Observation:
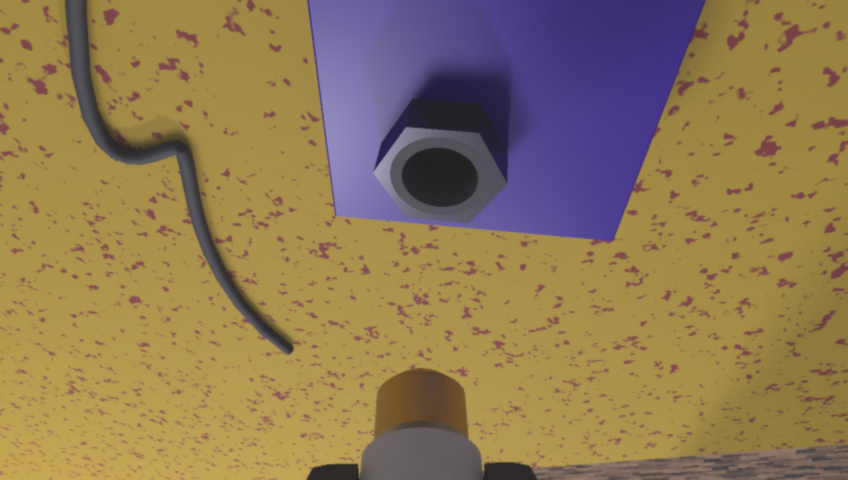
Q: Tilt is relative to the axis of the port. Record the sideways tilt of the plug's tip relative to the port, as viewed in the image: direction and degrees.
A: Left, 6.2°
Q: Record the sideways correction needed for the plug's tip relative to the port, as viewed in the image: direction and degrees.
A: Right, 6.2°
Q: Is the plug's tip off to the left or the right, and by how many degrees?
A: The left, 6.2°
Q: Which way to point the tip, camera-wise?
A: Toward the camera.
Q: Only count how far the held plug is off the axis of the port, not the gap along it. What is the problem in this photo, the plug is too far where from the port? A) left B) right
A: B
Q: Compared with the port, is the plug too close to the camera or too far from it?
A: Too far
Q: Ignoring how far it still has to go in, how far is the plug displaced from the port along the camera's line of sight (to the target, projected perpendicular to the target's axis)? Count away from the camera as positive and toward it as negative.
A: +14.9 mm
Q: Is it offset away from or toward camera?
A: Away
